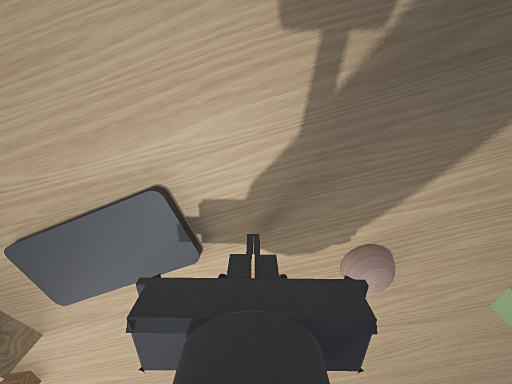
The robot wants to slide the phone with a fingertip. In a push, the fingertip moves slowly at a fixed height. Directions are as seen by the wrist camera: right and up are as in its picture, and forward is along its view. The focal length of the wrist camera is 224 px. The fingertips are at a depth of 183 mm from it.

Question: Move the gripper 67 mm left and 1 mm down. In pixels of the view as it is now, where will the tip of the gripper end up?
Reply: (171, 239)

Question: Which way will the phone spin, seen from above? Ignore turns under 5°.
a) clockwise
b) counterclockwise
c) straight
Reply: c

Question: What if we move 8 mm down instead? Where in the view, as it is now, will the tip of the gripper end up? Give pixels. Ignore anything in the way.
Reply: (253, 247)

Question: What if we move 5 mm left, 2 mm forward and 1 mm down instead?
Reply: (247, 239)
